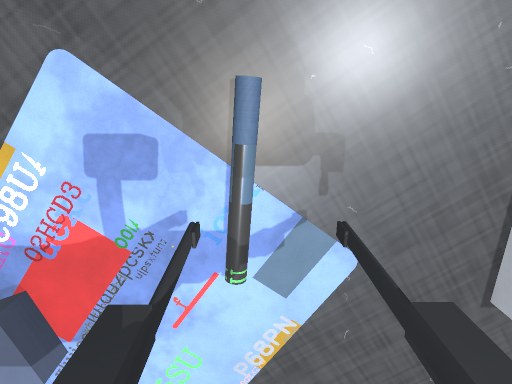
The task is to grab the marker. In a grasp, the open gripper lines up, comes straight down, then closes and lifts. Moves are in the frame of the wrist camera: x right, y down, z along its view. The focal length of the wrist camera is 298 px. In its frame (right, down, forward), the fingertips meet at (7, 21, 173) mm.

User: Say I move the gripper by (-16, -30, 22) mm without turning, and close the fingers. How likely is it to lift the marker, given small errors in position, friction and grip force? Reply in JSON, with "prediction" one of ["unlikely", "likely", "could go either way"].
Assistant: {"prediction": "could go either way"}

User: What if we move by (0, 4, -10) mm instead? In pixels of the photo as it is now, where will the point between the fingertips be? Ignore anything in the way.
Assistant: (269, 238)

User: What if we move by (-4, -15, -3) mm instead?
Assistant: (261, 203)
